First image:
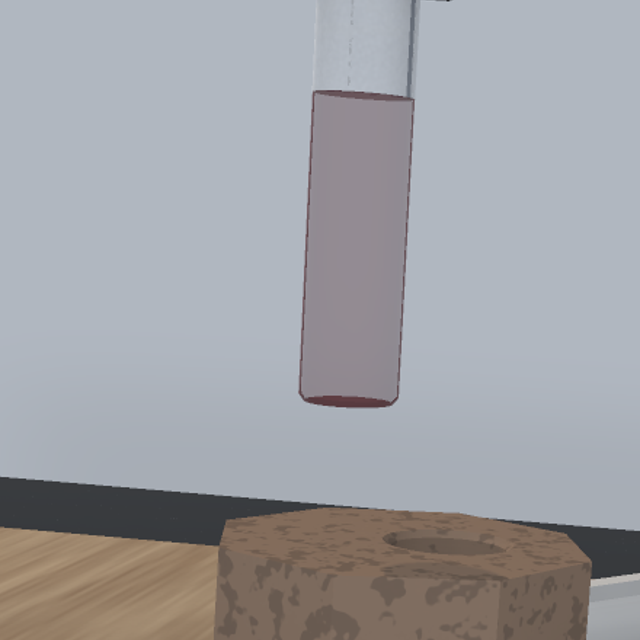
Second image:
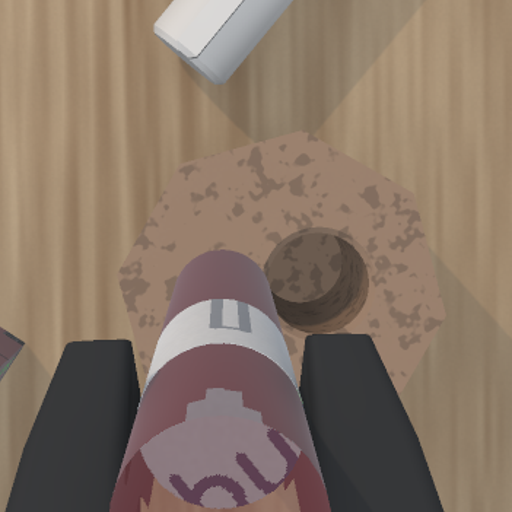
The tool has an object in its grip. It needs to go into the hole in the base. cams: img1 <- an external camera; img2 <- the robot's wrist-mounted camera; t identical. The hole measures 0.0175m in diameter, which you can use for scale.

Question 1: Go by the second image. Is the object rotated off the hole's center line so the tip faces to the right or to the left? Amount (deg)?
0°
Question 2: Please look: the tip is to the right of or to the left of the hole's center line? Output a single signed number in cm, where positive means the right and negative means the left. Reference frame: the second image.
-1.66
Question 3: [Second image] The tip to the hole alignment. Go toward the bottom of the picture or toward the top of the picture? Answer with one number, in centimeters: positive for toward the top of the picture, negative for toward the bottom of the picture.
-0.04
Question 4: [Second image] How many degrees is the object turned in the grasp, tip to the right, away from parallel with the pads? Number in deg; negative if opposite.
+1
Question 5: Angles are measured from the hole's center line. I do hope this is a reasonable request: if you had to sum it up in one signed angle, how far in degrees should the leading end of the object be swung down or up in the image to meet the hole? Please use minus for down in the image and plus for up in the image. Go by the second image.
-2°
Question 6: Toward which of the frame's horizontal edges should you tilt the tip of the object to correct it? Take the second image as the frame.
Toward the bottom edge
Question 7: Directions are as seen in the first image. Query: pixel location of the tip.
(348, 401)
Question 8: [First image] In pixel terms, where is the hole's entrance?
(448, 541)
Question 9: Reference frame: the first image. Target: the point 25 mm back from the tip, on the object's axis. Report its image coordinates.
(356, 233)
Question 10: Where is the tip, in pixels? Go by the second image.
(222, 297)
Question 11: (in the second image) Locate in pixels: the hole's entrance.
(318, 284)
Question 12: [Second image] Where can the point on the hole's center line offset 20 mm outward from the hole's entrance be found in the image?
(331, 300)
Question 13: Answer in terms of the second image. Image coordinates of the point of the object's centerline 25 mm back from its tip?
(221, 329)
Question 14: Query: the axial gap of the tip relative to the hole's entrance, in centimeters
1.96
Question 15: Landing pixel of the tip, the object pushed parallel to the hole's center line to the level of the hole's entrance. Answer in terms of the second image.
(221, 281)
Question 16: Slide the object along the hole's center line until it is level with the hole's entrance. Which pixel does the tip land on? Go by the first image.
(340, 531)
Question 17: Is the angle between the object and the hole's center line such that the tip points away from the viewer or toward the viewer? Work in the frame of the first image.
away
